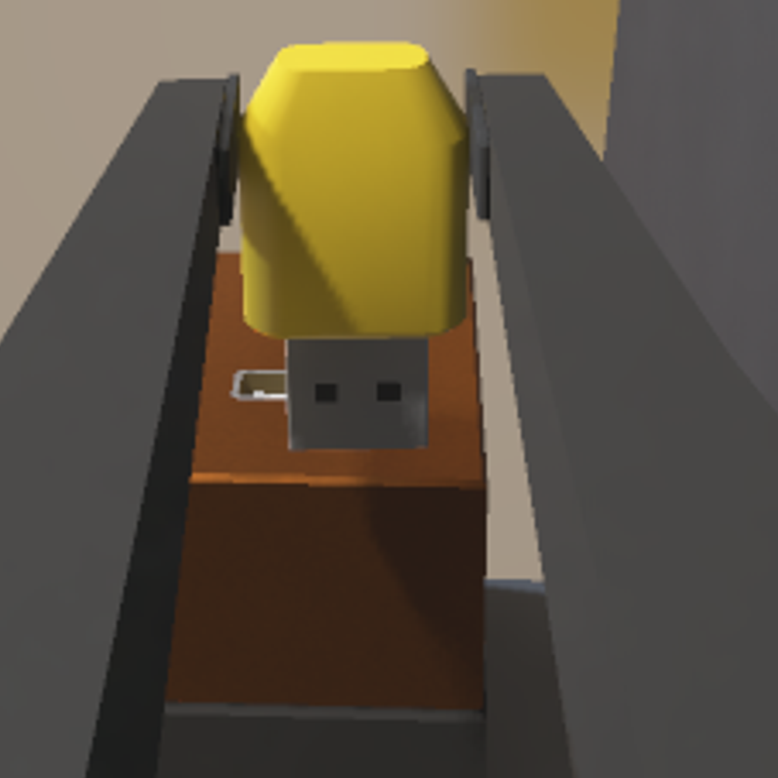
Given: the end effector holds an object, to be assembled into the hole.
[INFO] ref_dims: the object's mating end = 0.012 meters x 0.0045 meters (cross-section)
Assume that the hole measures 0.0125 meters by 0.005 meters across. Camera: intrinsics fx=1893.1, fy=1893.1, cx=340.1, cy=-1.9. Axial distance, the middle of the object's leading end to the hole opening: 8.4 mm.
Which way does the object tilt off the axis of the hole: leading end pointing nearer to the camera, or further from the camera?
further
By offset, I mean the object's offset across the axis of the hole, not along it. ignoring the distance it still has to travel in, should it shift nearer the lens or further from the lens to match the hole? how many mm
further from the lens, 26 mm
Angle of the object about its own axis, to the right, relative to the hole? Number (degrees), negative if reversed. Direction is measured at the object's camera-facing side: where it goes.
+2
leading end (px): (358, 437)
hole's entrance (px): (302, 385)
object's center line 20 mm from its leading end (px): (354, 226)
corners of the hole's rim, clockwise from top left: (242, 372), (365, 375), (363, 399), (237, 396)
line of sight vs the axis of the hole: 62 degrees
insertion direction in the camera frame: [0.00, 0.96, 0.27]
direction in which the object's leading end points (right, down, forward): [0.02, 0.95, 0.31]
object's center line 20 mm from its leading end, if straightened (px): (359, 222)
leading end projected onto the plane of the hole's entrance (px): (357, 523)
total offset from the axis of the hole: 26 mm
